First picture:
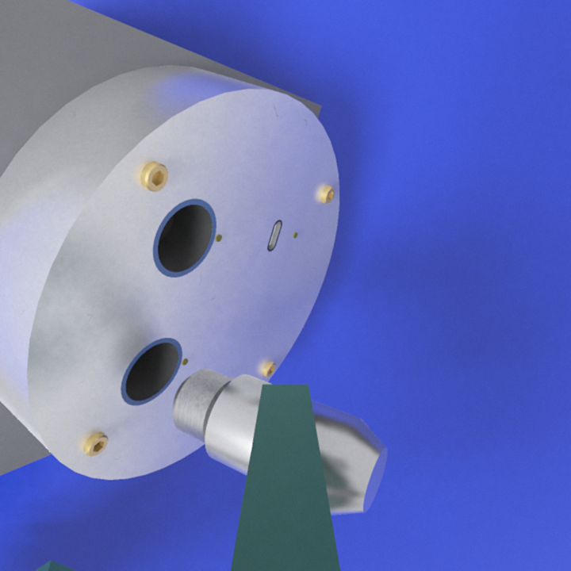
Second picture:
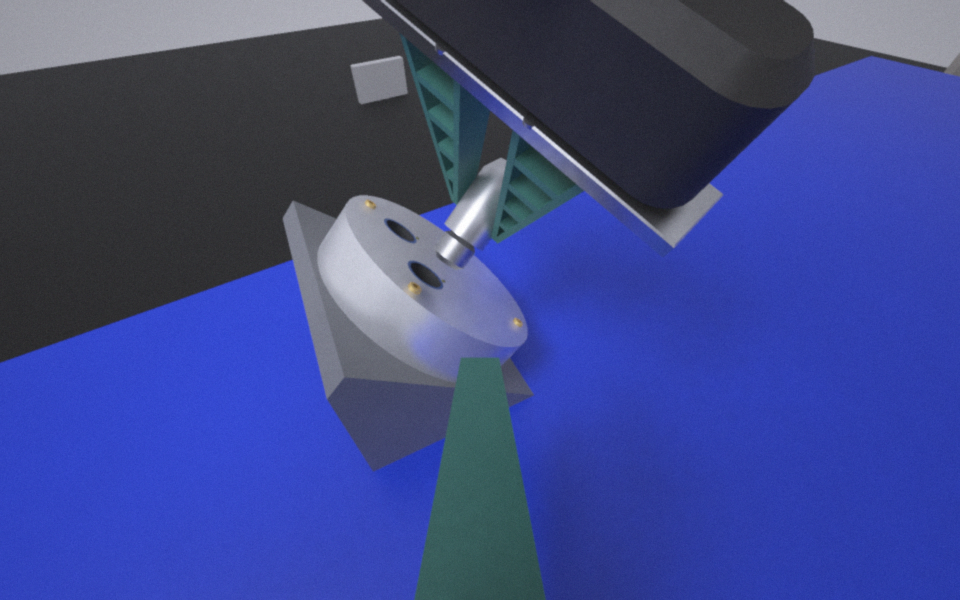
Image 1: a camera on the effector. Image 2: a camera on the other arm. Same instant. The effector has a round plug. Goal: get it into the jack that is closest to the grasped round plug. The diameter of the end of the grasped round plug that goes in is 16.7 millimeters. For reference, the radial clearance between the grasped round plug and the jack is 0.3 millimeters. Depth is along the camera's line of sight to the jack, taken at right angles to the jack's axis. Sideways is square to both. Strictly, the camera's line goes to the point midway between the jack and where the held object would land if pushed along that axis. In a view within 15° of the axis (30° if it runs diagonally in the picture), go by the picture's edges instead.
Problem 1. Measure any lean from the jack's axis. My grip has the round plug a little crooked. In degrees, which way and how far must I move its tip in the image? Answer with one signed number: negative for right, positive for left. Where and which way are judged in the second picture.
3°
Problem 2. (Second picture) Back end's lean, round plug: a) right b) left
b
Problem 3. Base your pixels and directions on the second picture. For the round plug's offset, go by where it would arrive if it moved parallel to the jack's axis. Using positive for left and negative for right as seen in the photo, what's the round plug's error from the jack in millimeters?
-4 mm
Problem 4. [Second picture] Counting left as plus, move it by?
4 mm
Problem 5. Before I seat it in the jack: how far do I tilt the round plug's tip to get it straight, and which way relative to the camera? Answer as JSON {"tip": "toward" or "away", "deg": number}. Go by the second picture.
{"tip": "away", "deg": 11}
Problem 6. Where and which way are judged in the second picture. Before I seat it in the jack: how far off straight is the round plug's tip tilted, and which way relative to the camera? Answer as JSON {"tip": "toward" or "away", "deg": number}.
{"tip": "toward", "deg": 11}
